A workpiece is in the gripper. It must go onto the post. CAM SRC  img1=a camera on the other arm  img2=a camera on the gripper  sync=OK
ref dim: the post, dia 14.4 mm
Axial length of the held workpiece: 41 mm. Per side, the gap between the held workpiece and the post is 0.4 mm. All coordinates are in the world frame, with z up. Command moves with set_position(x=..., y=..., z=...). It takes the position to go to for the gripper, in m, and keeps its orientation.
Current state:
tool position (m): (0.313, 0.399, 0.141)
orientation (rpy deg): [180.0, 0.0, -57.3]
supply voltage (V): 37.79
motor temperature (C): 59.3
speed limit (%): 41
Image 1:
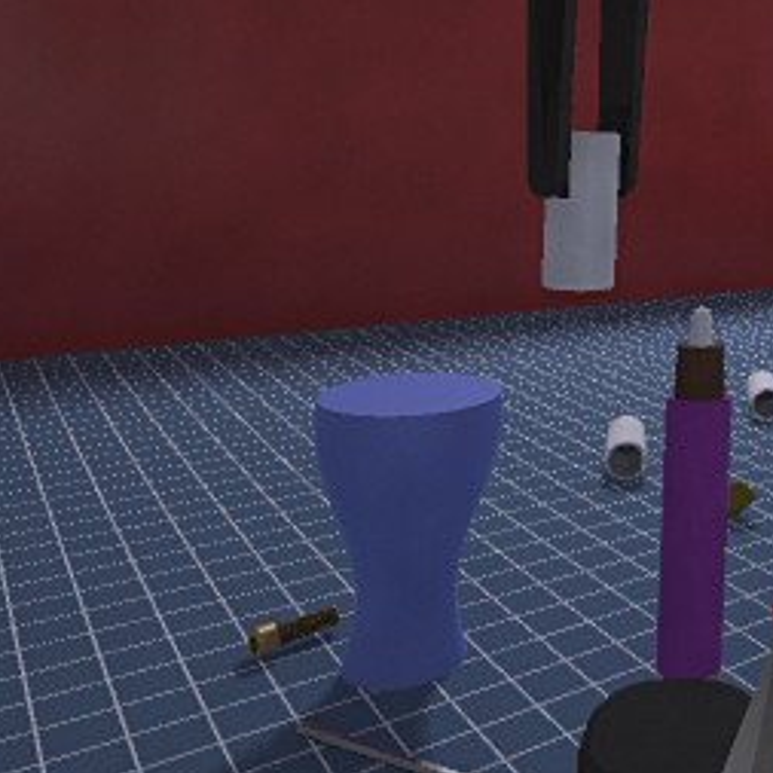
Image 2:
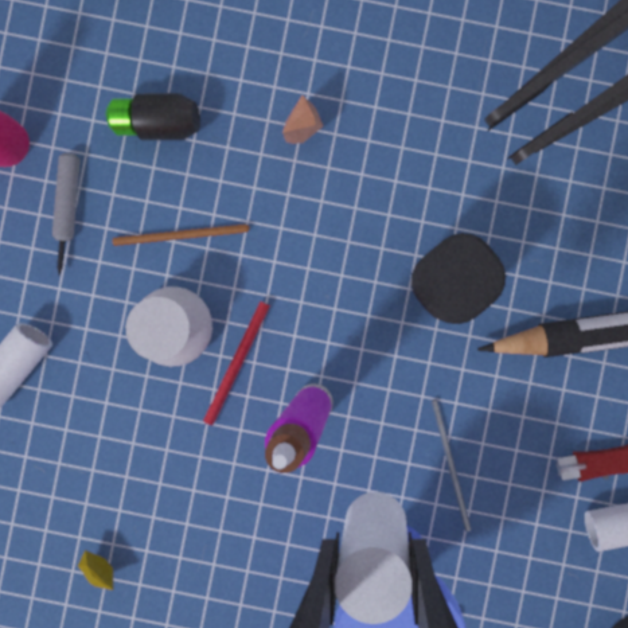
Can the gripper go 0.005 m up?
set_position(x=0.313, y=0.399, z=0.146)
